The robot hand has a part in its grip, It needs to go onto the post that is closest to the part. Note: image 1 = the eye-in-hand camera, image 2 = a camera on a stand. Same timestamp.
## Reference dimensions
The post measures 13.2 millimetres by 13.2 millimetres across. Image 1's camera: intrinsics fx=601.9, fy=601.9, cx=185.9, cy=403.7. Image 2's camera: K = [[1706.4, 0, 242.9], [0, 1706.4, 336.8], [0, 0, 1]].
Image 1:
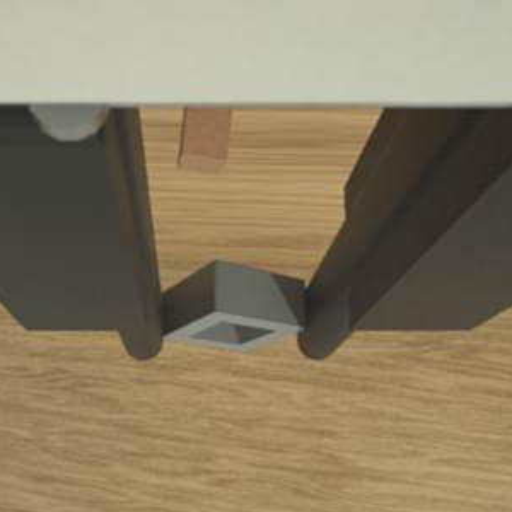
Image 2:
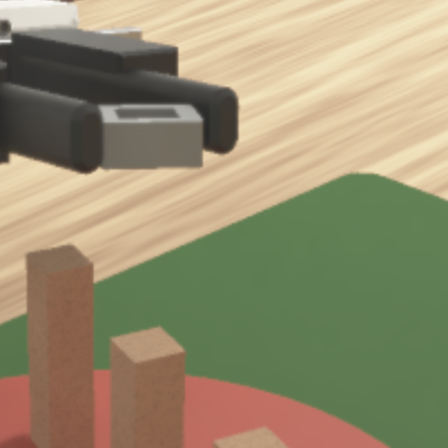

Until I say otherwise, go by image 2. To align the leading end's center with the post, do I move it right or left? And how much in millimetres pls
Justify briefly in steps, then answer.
Leading end at [146, 159], post at [148, 344]
Gap along the axis ≈ 45.3 mm
Pushed straight on, it lands at [144, 333]
Its miss has a component of 3.1 px left
Scale that way ≈ 4.19 px/mm
Offset = 3.1 / 4.19 = 0.7 mm
So: 0.7 mm right
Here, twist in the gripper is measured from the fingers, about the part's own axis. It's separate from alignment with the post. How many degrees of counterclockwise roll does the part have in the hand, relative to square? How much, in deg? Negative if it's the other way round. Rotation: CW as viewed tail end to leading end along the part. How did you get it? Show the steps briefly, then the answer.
Across its leading end, its midline runs from [96, 160] to [196, 158]
Square in the fingers, that would run from [105, 165] to [187, 153]
So it's rolled about 30° clockwise
So: -30
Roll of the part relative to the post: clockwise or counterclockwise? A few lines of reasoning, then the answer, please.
Across its leading end, its midline runs from [96, 160] to [196, 158]
Matched to the post, that would run from [101, 163] to [191, 154]
So it's rolled about 21° clockwise
So: clockwise
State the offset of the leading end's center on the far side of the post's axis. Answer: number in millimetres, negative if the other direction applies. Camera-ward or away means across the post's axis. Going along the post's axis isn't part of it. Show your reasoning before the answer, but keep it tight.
Image 2: leading end at [146, 159], post at [148, 344]
Image 1: leading end at [231, 286], post at [240, 84]
Let g be the gap along the axis, d the offset away from image 2's camera, and s the offset to the right in image 2
s ≈ -0.7 mm
In image 2 it looks 42.2 mm out along the axis: 0.87 g + 0.49 d = 42.2
In image 1 it looks 38.3 mm out along the axis: 0.89 g - 0.36 d + 0.27 s = 38.3
Solving: g = 45.4 mm, d = 5.4 mm
So: +5.4
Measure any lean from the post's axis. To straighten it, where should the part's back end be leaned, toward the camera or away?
It should be leaned toward the camera.
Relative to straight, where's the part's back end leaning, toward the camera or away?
It's leaning away from the camera.
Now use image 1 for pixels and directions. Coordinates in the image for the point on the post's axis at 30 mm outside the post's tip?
[225, 220]
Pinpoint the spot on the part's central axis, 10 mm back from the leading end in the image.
[231, 331]
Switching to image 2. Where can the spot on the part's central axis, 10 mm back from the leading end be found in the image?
[146, 115]
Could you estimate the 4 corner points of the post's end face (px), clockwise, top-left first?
[110, 338], [160, 326], [185, 350], [135, 363]
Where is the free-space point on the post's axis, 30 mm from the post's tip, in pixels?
[149, 230]
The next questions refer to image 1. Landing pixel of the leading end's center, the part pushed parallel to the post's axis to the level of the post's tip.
[254, 74]
